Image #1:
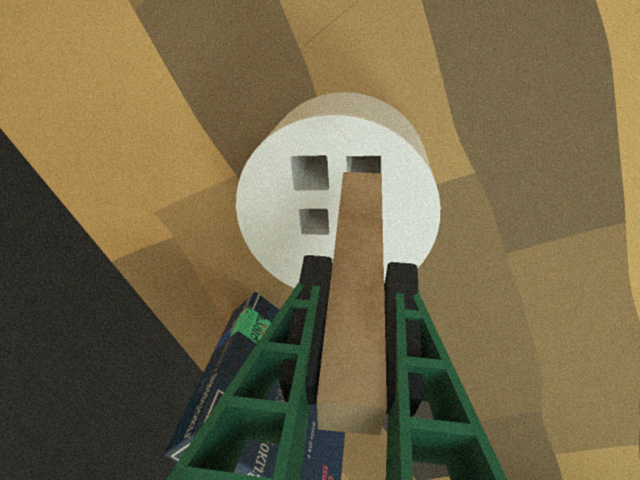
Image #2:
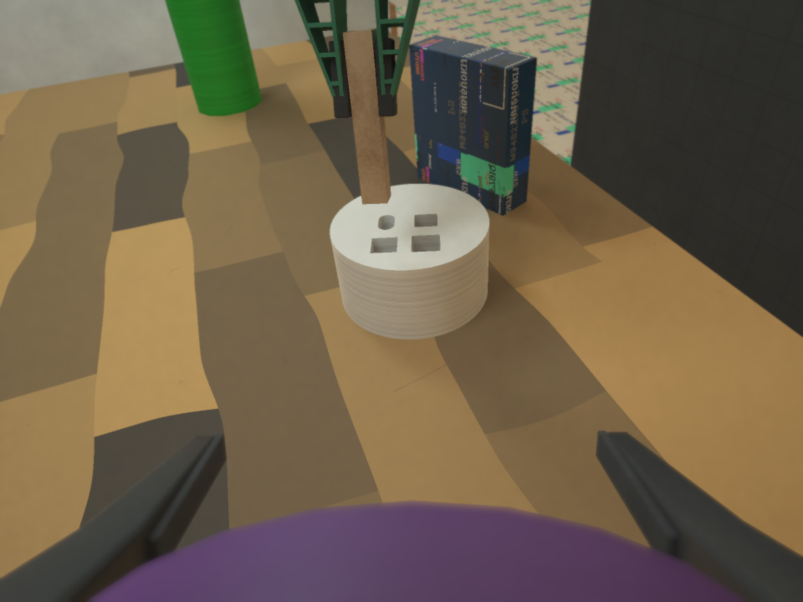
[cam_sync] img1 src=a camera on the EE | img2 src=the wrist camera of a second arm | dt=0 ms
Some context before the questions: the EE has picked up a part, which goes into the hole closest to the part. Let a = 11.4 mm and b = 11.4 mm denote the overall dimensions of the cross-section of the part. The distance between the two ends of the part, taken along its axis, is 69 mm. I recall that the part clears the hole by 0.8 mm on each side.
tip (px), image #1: (361, 188)
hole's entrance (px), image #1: (363, 172)
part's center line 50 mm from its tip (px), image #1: (354, 326)
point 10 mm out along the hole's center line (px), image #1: (362, 182)
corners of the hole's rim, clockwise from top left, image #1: (346, 156), (381, 155), (381, 188), (347, 188)
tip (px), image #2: (376, 199)
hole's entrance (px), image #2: (384, 245)
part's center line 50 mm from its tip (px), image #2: (365, 82)
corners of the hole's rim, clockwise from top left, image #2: (372, 238), (397, 237), (396, 252), (370, 253)
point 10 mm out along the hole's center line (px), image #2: (382, 227)
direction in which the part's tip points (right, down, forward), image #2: [0.08, 0.88, 0.47]
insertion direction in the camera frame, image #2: [0.08, 0.77, 0.64]
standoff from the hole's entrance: 28.4 mm
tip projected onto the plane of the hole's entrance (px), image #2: (383, 251)
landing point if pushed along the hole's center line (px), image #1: (364, 158)
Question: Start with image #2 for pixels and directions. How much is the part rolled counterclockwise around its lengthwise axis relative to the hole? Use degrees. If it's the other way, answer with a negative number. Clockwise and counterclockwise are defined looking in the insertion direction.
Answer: -5
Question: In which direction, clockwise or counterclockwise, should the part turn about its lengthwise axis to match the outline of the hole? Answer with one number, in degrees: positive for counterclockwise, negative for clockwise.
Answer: +5
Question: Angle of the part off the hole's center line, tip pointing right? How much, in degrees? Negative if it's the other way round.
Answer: -1
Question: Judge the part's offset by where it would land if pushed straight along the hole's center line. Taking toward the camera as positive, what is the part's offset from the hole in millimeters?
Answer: 5.4 mm
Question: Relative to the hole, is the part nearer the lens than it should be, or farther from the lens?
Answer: Nearer
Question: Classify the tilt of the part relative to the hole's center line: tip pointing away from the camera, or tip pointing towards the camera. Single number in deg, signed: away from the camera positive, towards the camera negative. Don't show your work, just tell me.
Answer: -12
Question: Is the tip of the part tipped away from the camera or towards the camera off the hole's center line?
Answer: towards
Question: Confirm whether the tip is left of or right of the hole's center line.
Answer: left
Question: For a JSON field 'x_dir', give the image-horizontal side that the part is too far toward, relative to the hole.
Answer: left
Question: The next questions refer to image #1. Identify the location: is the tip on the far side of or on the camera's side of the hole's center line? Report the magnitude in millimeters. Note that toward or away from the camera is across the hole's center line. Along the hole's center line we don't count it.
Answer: camera's side, 5.5 mm
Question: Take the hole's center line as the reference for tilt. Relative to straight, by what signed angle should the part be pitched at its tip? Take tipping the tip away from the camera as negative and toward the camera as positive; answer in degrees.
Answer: -12°
